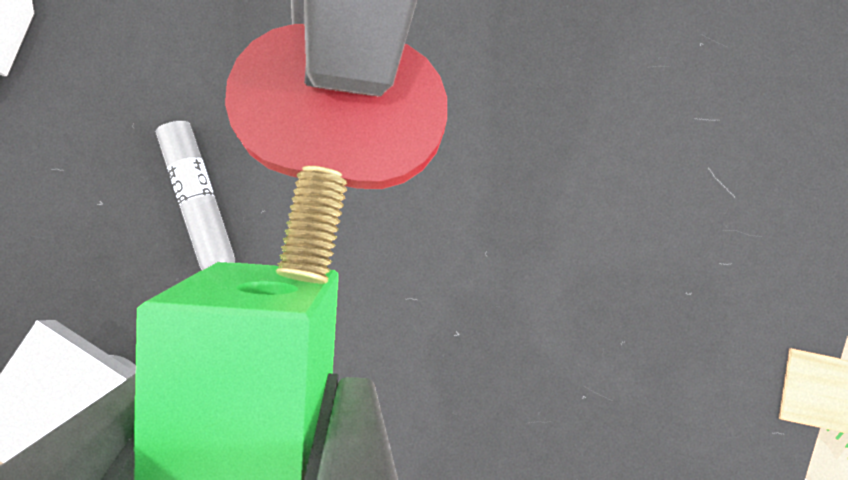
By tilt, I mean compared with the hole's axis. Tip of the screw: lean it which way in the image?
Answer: Right
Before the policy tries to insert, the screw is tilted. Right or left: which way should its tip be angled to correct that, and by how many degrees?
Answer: Right, 9 degrees
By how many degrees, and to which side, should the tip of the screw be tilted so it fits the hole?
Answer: 9° to the right
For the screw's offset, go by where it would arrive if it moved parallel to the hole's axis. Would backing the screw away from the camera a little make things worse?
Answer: Yes
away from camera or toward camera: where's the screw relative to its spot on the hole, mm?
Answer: away from camera, 1 mm
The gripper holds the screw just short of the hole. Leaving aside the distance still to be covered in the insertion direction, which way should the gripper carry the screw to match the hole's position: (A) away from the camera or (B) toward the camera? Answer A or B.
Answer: B
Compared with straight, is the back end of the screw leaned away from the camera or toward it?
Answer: Away from the camera
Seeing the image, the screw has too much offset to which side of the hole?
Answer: The right
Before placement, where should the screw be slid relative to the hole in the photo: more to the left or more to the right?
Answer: It should be slid more to the left.
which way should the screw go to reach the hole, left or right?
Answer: left
